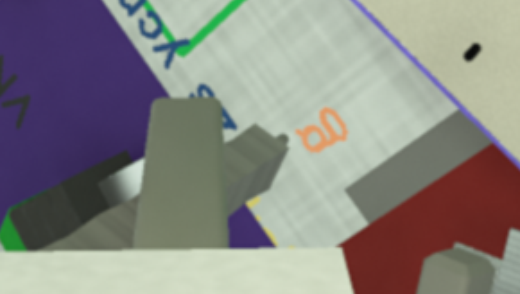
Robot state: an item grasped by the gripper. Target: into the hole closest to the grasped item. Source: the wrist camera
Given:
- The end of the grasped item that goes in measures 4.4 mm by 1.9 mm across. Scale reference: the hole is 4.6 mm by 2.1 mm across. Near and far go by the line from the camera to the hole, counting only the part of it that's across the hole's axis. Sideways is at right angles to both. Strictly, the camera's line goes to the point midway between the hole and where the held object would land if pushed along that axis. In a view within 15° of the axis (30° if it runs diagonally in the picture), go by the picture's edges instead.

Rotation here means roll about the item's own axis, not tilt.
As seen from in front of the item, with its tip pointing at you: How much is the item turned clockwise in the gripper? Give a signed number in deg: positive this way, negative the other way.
-26.1
